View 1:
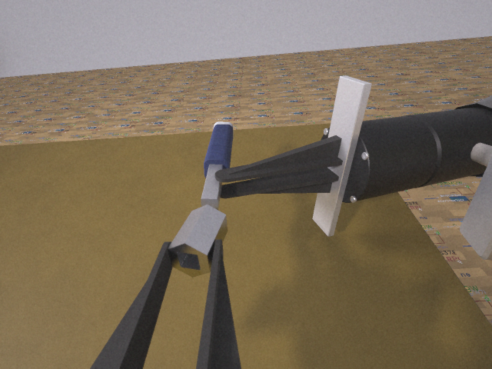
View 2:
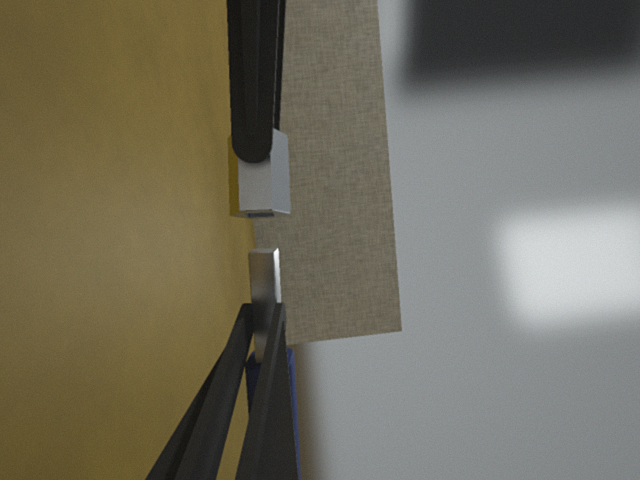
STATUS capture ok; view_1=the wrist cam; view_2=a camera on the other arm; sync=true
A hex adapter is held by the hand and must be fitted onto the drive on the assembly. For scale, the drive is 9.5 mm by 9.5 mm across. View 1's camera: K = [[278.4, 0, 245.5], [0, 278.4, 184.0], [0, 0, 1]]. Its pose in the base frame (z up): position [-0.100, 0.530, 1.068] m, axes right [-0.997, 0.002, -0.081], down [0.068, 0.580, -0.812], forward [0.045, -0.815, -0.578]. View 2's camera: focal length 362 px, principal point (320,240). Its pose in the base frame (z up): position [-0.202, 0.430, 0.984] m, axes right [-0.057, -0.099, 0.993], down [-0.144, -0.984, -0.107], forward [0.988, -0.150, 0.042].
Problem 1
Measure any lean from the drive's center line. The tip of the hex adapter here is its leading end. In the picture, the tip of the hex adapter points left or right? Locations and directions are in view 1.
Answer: right
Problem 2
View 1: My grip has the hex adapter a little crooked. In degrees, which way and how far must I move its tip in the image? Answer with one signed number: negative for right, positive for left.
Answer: 12.6°
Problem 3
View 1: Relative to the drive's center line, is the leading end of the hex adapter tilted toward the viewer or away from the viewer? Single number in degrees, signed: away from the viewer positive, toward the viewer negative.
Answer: -3.5
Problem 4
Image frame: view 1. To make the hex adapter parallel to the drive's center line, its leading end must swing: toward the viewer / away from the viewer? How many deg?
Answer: away, 3.5 deg
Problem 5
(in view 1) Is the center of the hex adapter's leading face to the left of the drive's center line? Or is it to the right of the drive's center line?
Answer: right
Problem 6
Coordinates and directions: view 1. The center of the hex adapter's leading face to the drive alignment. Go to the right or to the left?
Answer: left
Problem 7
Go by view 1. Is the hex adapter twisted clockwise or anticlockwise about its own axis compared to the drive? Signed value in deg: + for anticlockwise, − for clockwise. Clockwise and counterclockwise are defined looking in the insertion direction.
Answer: 4.3
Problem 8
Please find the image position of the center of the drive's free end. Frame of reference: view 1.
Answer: (209,205)
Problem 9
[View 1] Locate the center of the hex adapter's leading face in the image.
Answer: (210,220)
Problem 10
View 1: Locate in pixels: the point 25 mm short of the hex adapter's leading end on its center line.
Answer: (191,255)
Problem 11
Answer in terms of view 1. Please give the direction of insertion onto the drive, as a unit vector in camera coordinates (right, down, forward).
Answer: [0.00, -0.53, 0.85]
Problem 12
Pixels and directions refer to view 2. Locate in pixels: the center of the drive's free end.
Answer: (263,250)
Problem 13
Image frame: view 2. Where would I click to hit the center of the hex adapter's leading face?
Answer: (260,214)
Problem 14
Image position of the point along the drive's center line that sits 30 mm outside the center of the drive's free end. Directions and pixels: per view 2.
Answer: (258,166)
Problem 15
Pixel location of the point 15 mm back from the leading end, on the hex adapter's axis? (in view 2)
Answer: (258,173)
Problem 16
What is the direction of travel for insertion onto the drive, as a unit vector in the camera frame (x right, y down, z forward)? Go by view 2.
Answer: [0.04, 0.99, 0.15]
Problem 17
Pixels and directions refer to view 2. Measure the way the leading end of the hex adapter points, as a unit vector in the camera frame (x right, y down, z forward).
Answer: [0.05, 1.00, -0.08]
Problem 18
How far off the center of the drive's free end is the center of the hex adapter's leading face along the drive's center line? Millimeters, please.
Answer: 13.2 mm
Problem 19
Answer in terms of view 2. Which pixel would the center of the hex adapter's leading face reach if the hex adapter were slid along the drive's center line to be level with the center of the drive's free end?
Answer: (262,251)
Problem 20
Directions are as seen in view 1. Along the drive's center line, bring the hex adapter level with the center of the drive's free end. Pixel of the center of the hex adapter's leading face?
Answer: (212,205)
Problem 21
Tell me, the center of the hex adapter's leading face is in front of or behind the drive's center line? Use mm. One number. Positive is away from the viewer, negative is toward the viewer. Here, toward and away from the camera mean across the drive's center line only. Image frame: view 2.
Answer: -1.7
